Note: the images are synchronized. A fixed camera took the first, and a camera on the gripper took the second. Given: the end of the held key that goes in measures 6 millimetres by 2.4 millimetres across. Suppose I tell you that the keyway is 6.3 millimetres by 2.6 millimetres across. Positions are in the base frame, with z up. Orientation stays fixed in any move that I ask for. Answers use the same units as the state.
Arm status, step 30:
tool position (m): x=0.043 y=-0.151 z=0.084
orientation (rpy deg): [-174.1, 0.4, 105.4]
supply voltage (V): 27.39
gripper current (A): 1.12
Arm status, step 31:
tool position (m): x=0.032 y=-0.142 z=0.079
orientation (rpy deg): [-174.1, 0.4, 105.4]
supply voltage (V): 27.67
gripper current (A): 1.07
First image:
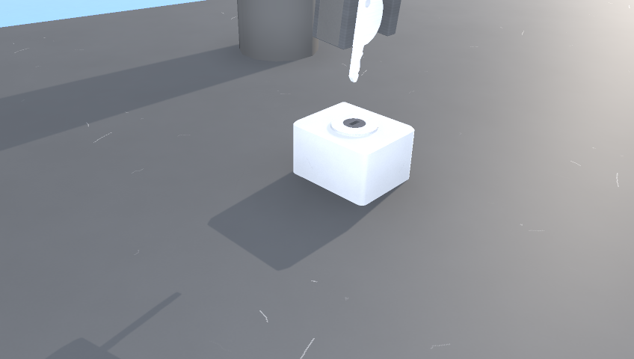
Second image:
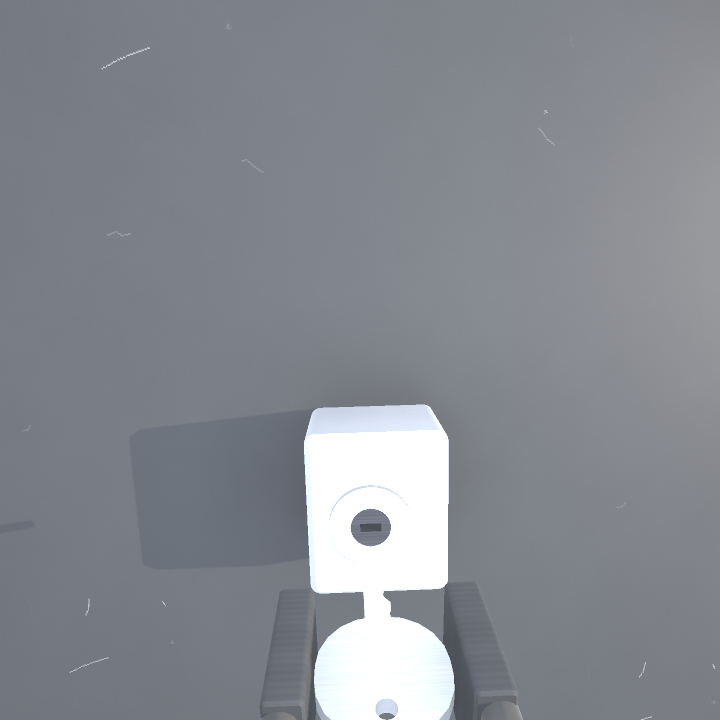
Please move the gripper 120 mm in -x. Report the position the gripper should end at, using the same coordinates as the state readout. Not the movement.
x=-0.088 y=-0.142 z=0.079
